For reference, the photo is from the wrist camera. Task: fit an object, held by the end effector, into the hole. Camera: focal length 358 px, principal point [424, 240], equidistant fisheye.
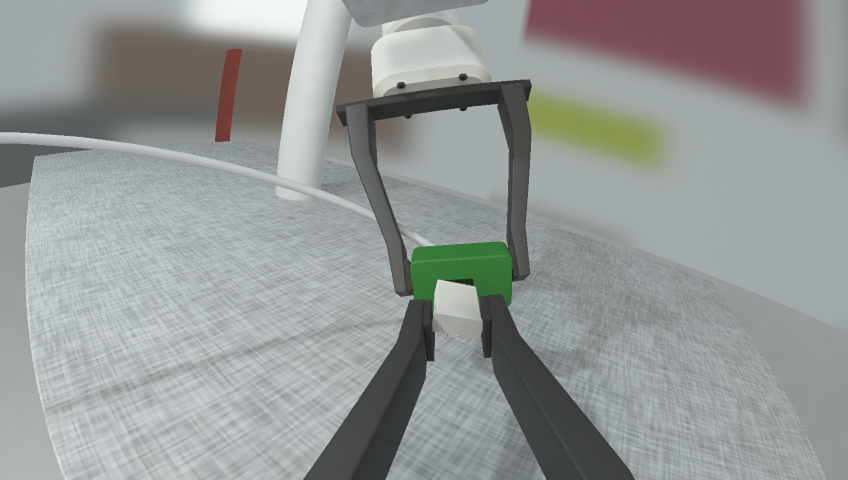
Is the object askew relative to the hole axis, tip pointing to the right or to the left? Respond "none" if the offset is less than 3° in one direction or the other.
none
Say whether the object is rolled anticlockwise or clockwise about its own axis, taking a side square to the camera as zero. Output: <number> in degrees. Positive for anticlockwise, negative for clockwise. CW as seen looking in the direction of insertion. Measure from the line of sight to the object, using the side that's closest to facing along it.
-16.4
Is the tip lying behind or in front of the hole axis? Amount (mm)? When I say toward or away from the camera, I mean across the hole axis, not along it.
in front, 6.4 mm
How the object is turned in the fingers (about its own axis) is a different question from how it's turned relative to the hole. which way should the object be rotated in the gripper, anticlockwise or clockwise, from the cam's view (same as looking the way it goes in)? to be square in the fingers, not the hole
anticlockwise
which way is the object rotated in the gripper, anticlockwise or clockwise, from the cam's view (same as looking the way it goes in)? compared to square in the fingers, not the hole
clockwise
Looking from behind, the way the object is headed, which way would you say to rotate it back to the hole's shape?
Counterclockwise.
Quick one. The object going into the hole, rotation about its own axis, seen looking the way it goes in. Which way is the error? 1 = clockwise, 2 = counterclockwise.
1
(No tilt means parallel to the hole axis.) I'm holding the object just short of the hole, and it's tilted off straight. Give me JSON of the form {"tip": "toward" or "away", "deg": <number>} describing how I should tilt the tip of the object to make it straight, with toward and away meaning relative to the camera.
{"tip": "toward", "deg": 2.9}
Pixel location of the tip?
[455, 290]
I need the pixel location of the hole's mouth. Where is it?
[455, 286]
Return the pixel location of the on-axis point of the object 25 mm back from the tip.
[457, 323]
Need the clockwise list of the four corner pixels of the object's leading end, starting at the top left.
[437, 279], [476, 286], [472, 301], [434, 293]
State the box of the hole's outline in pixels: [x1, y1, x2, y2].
[436, 278, 473, 294]
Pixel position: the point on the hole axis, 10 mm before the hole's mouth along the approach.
[456, 298]
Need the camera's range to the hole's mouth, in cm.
15.8 cm
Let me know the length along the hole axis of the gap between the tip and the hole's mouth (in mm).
14.4 mm
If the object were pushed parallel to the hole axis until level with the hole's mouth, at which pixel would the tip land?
[454, 273]
